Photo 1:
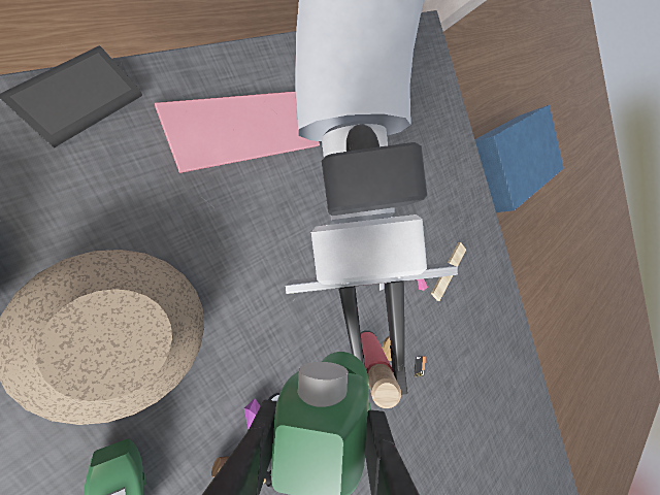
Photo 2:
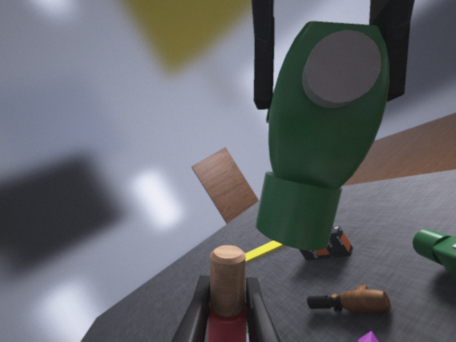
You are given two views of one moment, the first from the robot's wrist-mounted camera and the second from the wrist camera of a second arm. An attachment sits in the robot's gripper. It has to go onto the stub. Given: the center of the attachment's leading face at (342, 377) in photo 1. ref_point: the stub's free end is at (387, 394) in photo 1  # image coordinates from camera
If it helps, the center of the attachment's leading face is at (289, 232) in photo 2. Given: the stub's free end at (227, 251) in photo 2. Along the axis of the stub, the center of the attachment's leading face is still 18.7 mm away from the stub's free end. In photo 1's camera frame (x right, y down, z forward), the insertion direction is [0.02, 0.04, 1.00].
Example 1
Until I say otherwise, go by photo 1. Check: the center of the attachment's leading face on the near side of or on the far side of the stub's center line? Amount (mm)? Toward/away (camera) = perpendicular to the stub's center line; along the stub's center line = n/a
Near side, 23.2 mm

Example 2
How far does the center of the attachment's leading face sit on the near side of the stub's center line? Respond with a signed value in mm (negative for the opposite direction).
+23.2

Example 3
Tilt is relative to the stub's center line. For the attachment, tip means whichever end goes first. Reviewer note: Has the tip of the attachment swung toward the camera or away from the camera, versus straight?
The tip has swung 3° away from the camera.

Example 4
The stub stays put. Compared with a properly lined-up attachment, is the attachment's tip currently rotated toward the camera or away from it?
The tip is rotated 3° away from the camera.

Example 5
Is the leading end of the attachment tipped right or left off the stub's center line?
Right

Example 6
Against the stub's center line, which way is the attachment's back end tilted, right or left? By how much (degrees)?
Left, 9°

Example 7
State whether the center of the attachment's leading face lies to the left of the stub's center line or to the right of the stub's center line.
Left
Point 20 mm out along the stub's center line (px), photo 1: (393, 410)
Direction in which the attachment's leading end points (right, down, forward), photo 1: [0.19, 0.05, 0.98]
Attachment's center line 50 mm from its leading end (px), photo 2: (317, 109)
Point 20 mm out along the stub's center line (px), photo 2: (228, 213)
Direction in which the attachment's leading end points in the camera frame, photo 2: [-0.17, 0.98, 0.13]
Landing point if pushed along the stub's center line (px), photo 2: (288, 275)
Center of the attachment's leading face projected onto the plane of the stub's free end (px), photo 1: (341, 366)

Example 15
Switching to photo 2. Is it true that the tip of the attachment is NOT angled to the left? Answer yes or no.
no

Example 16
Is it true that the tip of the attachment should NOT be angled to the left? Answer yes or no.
yes
